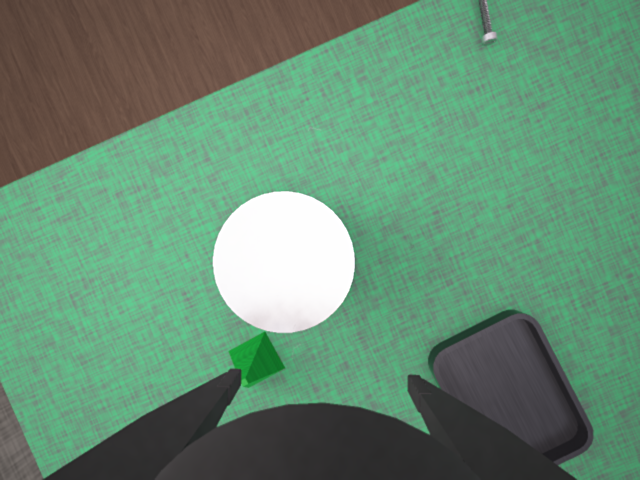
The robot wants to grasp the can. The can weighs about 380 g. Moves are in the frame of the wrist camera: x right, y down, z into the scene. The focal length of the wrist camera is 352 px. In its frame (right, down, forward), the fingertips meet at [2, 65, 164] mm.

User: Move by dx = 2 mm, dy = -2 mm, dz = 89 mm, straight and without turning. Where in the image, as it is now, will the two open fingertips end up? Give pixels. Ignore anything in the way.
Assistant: [271, 326] and [379, 330]

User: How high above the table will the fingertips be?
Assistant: 43 mm

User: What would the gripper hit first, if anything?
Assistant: Nothing

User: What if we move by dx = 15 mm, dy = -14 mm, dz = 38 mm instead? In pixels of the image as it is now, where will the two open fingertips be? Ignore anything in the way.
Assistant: [282, 326] and [417, 330]

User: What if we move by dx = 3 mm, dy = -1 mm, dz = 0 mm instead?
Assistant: [248, 375] and [414, 381]

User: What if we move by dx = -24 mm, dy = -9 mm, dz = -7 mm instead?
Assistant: [184, 364] and [357, 369]

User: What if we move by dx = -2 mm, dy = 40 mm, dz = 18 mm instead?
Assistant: [246, 441] and [395, 446]

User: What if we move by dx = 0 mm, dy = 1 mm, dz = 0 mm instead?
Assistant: [241, 380] and [407, 385]

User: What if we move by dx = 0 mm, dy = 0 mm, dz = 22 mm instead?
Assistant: [250, 361] and [396, 365]

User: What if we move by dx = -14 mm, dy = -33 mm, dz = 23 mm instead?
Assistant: [225, 298] and [370, 302]
